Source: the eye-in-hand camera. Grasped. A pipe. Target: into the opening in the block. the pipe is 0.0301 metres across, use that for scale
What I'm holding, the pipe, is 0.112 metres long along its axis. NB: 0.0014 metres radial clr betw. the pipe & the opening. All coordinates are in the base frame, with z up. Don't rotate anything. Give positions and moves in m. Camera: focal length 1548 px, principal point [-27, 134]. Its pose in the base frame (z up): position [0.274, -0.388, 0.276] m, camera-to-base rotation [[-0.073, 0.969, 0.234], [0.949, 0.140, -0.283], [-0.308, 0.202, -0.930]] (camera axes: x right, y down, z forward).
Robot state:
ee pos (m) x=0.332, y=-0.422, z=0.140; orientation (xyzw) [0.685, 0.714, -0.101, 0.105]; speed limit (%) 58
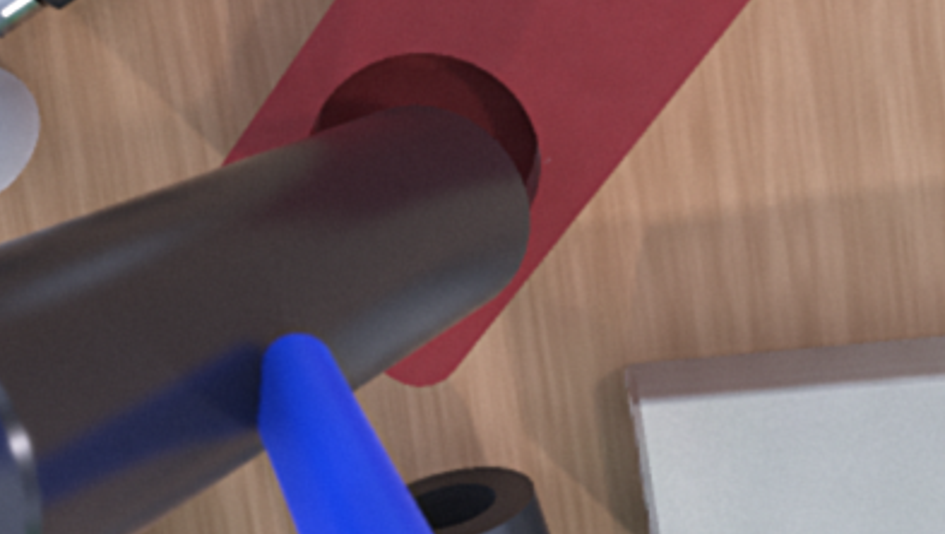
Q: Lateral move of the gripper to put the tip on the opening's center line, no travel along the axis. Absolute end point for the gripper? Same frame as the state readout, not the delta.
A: x=0.328, y=-0.423, z=0.140
